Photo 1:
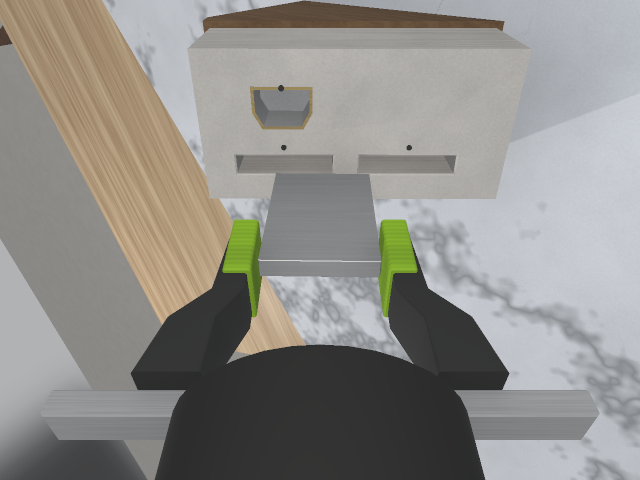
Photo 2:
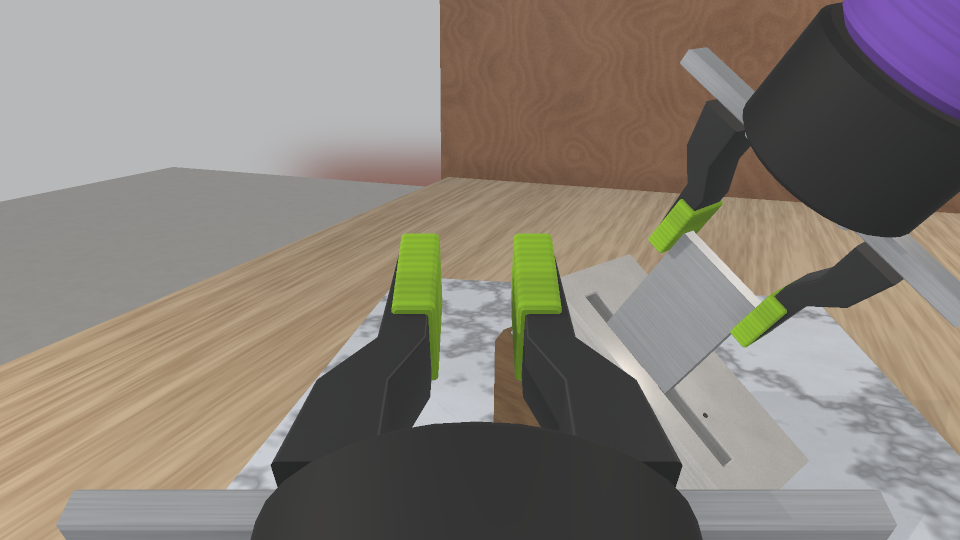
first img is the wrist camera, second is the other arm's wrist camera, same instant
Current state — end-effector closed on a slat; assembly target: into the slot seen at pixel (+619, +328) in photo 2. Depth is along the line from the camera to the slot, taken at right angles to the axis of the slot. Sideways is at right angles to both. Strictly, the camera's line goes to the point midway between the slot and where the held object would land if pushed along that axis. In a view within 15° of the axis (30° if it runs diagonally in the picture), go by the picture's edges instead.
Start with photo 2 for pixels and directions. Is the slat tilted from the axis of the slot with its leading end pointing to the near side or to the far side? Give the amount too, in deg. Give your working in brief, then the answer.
If it were straight, the slat would be seen about 53° from end-on
It's seen about 51° from end-on
Its back end leans 53 - 51 = 2° to the near side, so its leading end points to the far side
Final answer: 2° to the far side

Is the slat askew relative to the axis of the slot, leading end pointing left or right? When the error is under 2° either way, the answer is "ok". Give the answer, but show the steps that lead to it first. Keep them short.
Leading end at (638, 355)
50 mm back along its center line: (719, 272)
If it were straight, that would be at (722, 273)
The difference has a component of 3.3 px left
At about 3.05 px/mm, that's 3.3 / 3.05 = 1.1 mm
Its back end leans asin(1.1 / 50) = 1° that way, so its leading end points right
Final answer: ok

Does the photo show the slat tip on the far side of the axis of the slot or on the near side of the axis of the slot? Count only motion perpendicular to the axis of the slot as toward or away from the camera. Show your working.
Photo 2: leading end at (638, 355), slot at (619, 328)
Photo 1: leading end at (322, 180), slot at (284, 165)
Let g be the gap along the axis, d the offset away from photo 2's camera, and s the offset to the right in photo 2
s ≈ 12.7 mm
In photo 2 it looks -2.6 mm out along the axis: 0.8 g + 0.6 d - 0.02 s = -2.6
In photo 1 it looks 3.2 mm out along the axis: 0.43 g - 0.83 d - 0.35 s = 3.2
Solving: g = 2.9 mm, d = -7.7 mm
Final answer: near side

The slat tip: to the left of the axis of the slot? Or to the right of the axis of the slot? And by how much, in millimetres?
12.7 mm right
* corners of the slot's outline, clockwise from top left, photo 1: (235, 155), (332, 156), (332, 174), (237, 173)
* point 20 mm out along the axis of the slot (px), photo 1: (280, 190)
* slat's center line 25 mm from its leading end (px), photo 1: (321, 216)
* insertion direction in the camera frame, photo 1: [0.00, -0.56, 0.83]
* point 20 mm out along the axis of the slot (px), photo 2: (647, 297)
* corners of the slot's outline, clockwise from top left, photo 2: (585, 296), (596, 292), (653, 360), (642, 366)
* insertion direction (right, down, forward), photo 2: [-0.42, 0.64, 0.64]
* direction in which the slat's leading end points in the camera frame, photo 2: [-0.39, 0.65, 0.65]
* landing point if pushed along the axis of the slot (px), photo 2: (634, 359)
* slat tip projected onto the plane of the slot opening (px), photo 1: (322, 177)

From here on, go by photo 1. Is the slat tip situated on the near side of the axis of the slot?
no

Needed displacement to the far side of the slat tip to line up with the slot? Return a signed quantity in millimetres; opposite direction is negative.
-3.6
